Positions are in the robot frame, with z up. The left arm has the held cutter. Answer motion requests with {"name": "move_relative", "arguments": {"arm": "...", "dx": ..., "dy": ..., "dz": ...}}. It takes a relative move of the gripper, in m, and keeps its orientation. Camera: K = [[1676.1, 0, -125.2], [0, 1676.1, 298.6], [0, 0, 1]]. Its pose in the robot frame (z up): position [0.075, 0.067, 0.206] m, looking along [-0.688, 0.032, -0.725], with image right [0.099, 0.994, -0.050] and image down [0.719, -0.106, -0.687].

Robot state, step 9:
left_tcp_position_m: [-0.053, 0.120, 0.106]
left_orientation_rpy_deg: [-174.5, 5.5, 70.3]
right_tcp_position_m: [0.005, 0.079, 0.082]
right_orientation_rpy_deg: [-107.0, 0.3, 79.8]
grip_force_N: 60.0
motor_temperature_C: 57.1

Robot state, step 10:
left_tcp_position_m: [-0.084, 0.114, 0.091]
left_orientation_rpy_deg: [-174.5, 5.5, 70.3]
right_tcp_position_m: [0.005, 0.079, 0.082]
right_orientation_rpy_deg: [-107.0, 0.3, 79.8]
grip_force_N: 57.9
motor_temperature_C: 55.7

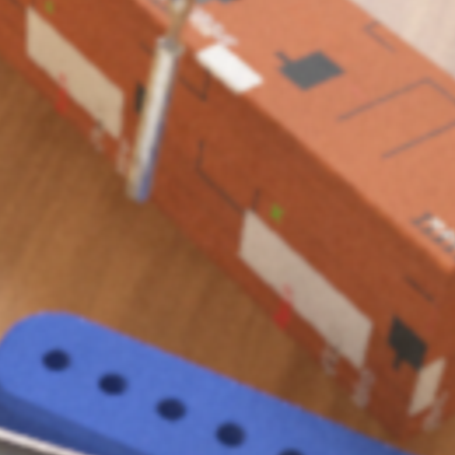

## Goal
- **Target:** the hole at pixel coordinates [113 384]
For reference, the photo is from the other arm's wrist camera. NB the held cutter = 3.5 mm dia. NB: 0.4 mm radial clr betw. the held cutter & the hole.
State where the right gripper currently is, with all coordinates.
[0.005, 0.079, 0.082]
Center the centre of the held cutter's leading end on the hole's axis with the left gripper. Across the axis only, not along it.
{"name": "move_relative", "arguments": {"arm": "left", "dx": 0.010, "dy": -0.004, "dz": 0.000}}
